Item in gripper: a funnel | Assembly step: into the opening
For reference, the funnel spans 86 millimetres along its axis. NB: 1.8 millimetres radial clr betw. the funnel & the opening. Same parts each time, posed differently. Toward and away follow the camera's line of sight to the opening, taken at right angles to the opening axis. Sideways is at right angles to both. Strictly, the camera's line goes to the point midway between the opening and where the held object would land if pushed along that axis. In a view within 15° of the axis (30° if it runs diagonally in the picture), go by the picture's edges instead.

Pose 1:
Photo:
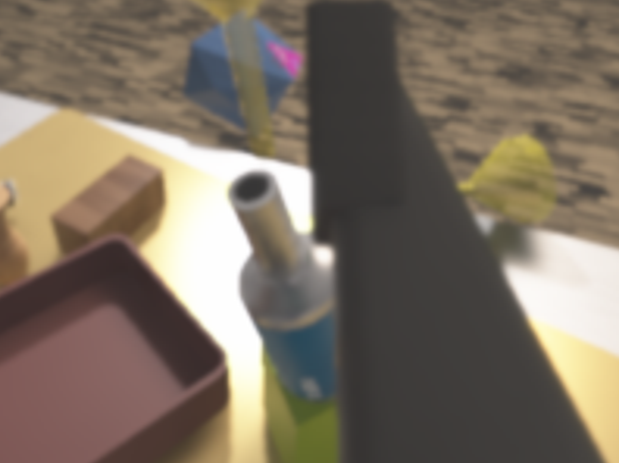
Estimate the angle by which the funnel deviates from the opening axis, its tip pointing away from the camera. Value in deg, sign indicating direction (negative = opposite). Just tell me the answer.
5
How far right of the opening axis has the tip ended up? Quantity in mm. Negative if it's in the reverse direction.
6.6
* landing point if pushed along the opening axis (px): (274, 181)
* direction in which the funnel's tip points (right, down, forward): [0.09, 0.71, 0.69]

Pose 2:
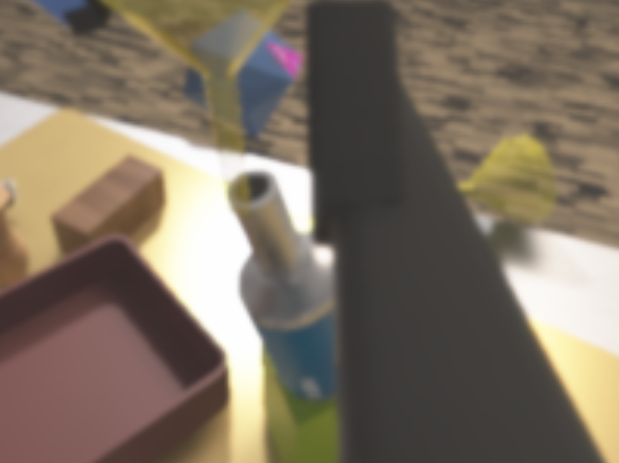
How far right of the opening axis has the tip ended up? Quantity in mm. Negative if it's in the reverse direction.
-5.8
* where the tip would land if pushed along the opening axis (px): (240, 213)
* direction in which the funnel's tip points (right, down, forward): [0.03, 0.76, 0.65]
